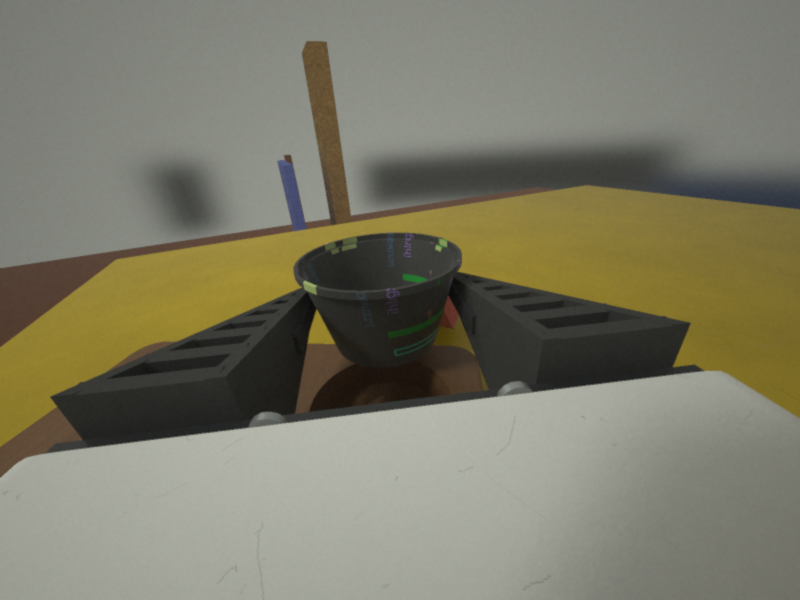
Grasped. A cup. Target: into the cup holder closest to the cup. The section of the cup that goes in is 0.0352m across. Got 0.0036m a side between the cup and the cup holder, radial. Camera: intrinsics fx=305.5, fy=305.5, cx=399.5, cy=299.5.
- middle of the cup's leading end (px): (386, 334)
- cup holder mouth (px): (381, 402)
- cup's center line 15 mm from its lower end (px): (382, 297)
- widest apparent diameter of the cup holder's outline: 146 px
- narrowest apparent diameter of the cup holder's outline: 112 px
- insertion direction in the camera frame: [0.07, 0.88, 0.47]
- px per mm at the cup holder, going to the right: 3.4
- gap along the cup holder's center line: 7.8 mm
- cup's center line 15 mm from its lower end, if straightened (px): (382, 297)

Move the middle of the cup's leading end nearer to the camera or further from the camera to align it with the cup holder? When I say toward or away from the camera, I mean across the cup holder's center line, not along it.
nearer

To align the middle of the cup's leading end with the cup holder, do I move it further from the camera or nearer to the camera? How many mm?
nearer, 23.8 mm

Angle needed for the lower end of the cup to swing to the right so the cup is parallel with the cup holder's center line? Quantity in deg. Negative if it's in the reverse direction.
0
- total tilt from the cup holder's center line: 0 degrees
